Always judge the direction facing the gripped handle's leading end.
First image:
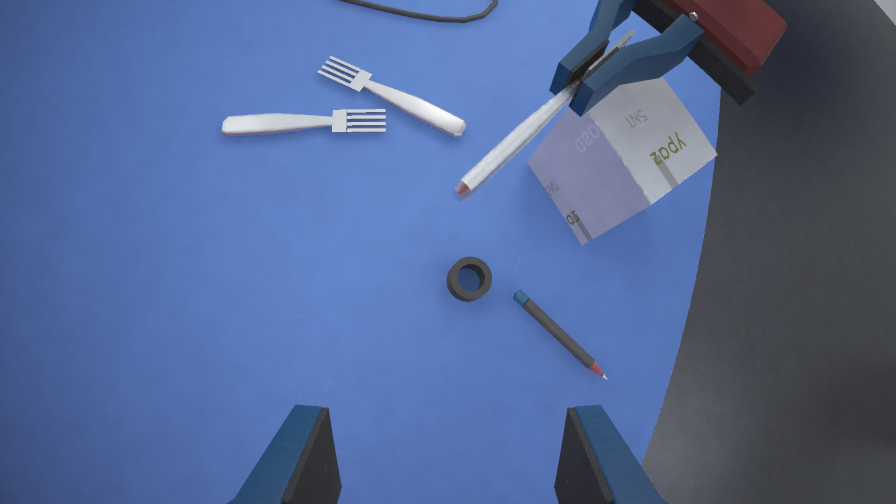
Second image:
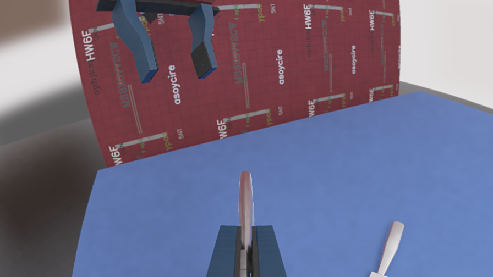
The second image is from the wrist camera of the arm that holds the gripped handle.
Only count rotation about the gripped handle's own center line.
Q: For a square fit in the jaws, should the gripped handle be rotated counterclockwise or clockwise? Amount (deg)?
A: 6.0 degrees counterclockwise
